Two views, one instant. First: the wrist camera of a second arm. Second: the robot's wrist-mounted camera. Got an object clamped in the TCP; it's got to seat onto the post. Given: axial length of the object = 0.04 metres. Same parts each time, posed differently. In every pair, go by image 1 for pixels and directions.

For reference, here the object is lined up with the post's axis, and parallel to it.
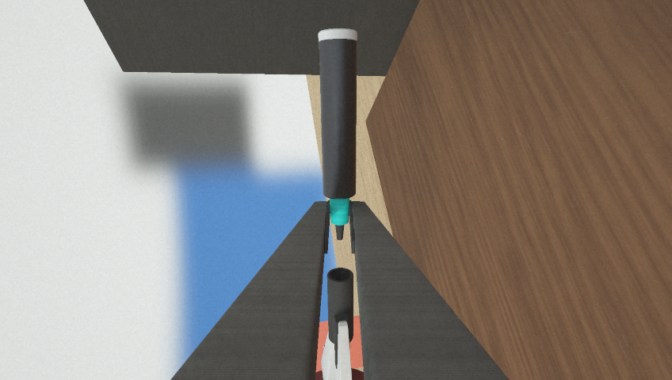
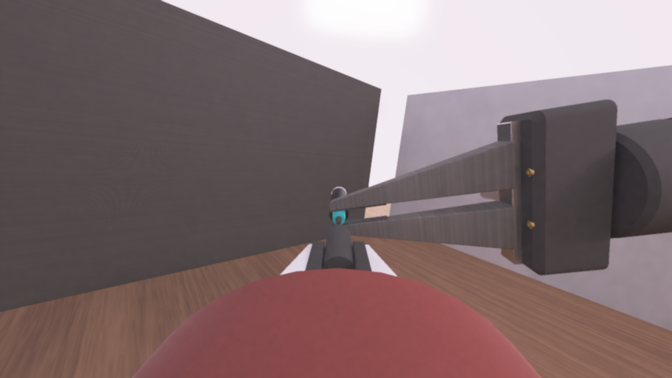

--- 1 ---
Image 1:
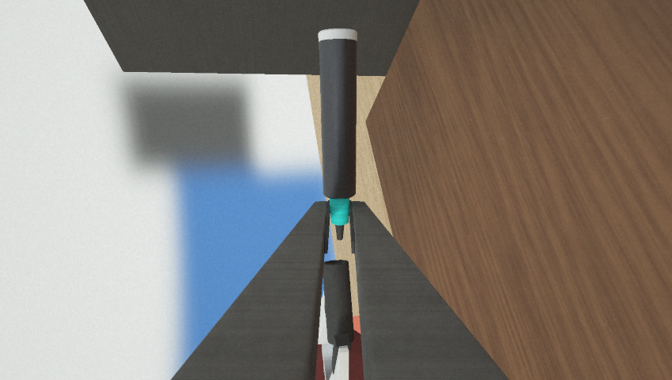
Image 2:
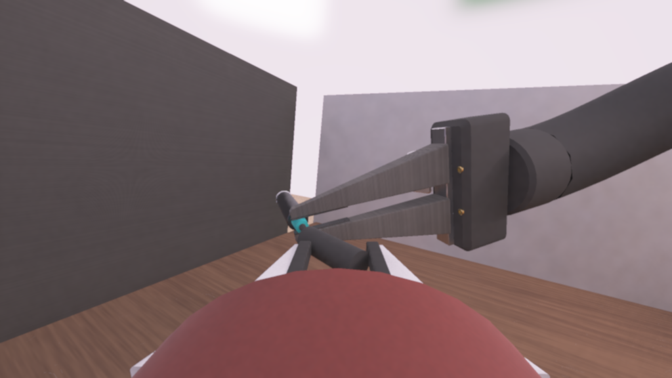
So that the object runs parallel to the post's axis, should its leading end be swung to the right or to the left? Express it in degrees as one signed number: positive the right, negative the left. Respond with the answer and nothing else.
+3.5
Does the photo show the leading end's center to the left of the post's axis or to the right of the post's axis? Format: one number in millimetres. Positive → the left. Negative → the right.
+3
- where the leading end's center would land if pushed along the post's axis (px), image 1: (334, 237)
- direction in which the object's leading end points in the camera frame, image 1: [-0.07, -1.00, 0.06]

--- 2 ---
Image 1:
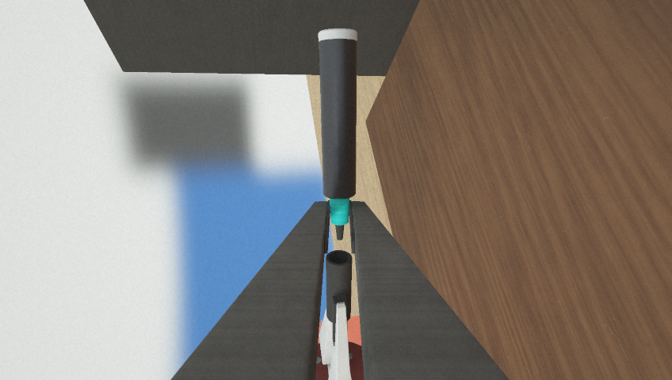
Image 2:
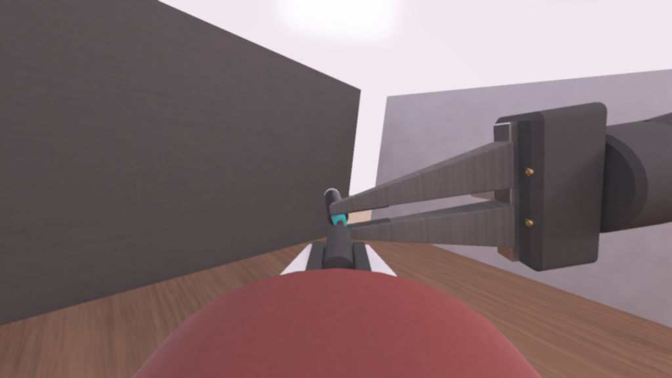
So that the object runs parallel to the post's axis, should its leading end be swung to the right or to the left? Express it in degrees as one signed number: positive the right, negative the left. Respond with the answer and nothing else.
-0.8
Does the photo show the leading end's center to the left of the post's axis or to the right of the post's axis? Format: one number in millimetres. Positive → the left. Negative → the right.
+1
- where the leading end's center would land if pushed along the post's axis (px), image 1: (338, 236)
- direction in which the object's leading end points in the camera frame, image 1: [0.00, -0.92, -0.40]

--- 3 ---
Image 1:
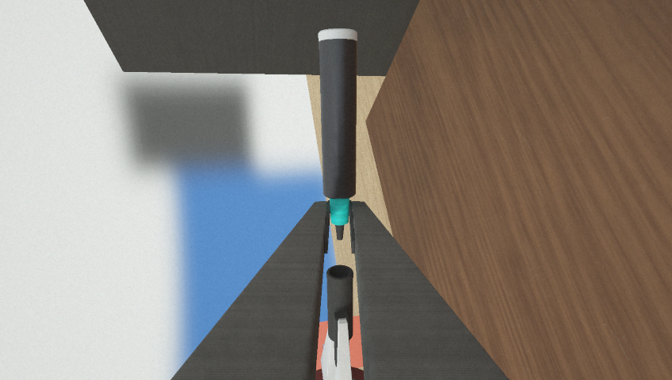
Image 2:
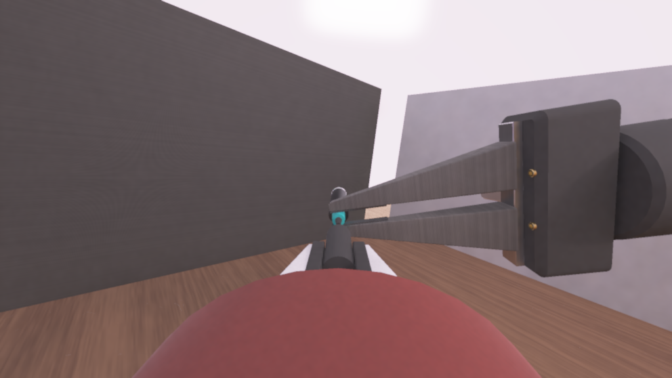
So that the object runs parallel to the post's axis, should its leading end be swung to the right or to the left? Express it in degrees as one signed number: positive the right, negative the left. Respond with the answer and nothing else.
0.0
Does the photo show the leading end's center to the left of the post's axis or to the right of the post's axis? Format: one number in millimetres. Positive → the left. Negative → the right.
0
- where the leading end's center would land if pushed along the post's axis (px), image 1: (339, 239)
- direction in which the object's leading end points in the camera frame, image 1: [-0.01, -0.95, -0.30]

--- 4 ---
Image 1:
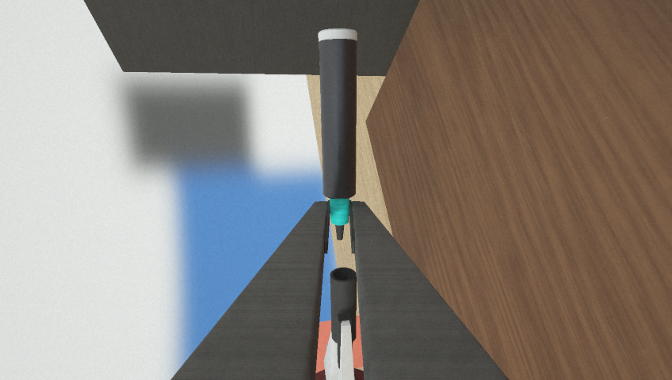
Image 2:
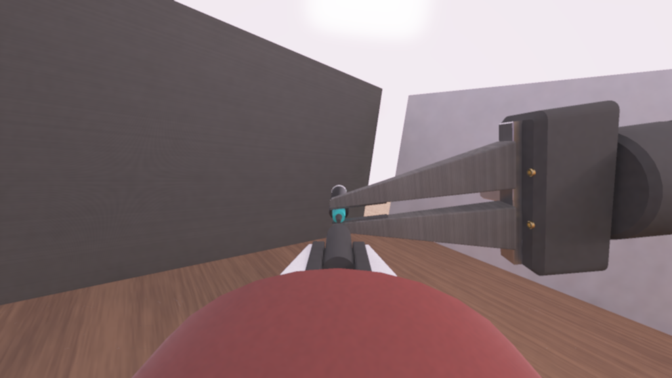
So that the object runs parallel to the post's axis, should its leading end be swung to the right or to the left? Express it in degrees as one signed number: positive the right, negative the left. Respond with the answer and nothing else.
+0.2
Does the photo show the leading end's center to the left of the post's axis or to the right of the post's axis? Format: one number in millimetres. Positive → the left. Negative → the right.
-2
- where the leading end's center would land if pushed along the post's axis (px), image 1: (343, 238)
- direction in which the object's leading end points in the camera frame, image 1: [-0.02, -0.95, -0.31]

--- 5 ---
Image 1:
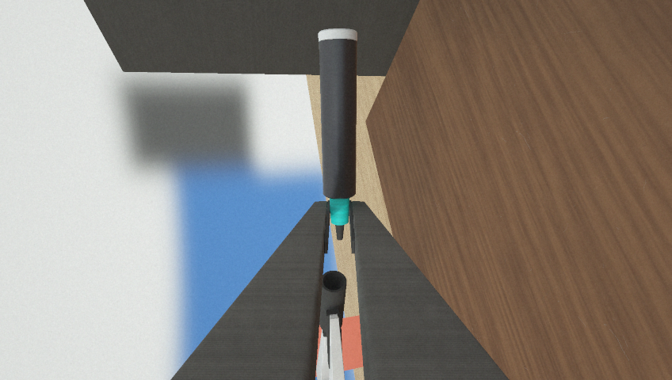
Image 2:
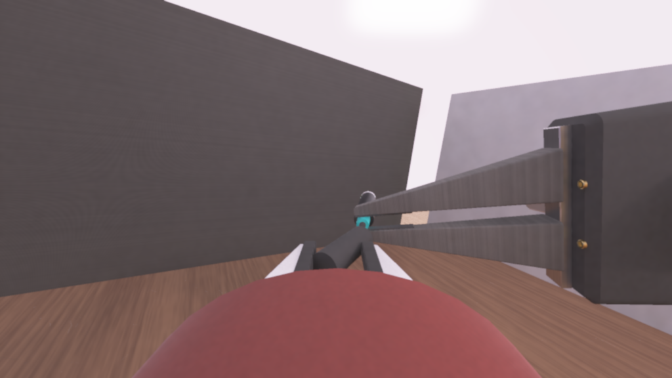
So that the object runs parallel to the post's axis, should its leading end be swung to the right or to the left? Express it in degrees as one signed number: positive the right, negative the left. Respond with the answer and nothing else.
-3.2
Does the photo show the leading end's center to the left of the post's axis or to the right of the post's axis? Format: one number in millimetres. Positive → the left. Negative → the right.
+4
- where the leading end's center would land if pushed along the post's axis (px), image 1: (332, 241)
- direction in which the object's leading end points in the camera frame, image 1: [0.05, -0.79, -0.61]
